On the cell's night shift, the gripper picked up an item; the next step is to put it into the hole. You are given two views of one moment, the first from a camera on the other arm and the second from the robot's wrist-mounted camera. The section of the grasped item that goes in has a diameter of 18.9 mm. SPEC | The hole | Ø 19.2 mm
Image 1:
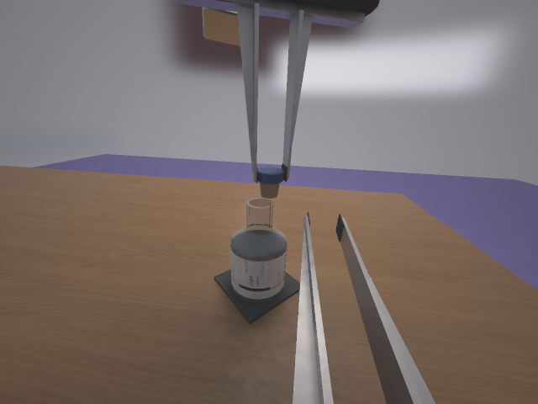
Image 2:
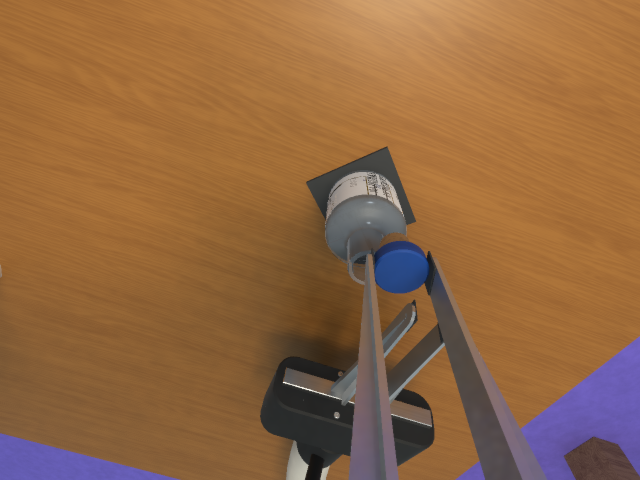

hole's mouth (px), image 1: (259, 202)
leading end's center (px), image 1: (269, 195)
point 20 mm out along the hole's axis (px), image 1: (260, 180)
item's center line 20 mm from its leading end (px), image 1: (270, 175)
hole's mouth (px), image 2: (369, 268)
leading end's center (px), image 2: (394, 245)
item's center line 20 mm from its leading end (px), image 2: (399, 267)
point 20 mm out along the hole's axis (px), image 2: (371, 291)
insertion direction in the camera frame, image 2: [0.08, -0.50, 0.86]
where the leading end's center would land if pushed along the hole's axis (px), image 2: (394, 245)
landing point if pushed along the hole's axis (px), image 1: (269, 195)
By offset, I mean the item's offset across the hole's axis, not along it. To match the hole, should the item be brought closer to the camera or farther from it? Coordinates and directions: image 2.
Farther
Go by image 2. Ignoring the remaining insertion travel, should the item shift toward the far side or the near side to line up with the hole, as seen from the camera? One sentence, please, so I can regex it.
It should shift toward the far side.
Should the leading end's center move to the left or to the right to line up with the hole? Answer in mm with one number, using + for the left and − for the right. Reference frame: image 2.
15.8
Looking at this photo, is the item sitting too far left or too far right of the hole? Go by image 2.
It's sitting too far right.
